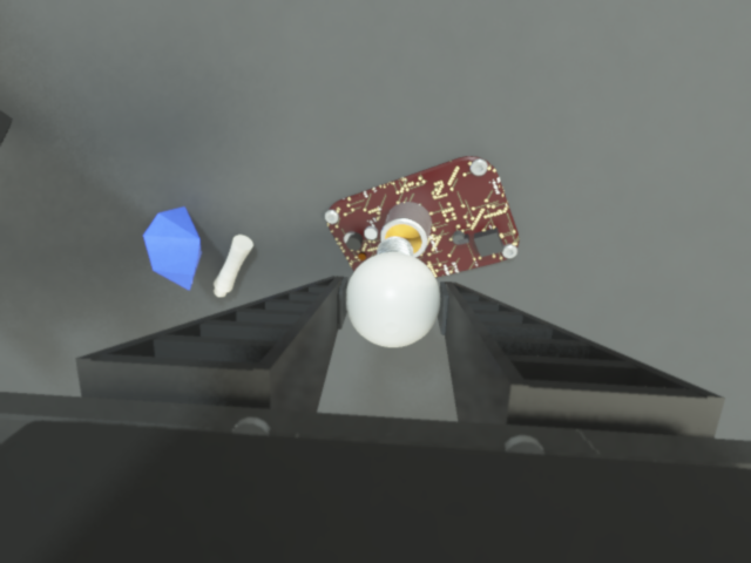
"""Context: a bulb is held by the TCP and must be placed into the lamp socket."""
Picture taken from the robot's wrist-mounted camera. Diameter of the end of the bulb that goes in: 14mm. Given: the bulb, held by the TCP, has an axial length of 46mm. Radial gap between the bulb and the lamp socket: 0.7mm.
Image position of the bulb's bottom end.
[395, 252]
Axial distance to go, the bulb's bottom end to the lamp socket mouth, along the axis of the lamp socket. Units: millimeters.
17.4 mm
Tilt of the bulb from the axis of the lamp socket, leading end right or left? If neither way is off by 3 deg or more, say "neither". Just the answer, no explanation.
Left
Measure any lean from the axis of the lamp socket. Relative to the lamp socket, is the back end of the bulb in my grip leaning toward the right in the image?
Yes
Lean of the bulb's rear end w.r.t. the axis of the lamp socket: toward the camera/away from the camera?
Toward
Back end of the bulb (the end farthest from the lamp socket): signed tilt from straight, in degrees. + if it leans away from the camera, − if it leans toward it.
-9°
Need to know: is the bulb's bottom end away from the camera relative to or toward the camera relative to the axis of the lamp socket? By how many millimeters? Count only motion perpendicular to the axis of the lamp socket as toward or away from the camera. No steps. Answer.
Toward, 5.6 mm
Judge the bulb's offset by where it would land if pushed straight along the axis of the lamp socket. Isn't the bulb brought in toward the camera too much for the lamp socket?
Yes
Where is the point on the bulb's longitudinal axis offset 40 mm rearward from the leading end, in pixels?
[392, 315]
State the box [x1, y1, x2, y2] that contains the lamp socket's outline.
[384, 224, 422, 255]
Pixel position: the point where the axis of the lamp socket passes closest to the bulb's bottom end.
[395, 265]
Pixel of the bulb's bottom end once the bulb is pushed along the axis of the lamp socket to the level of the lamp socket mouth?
[403, 228]
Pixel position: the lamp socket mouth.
[403, 240]
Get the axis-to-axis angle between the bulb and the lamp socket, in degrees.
11 deg
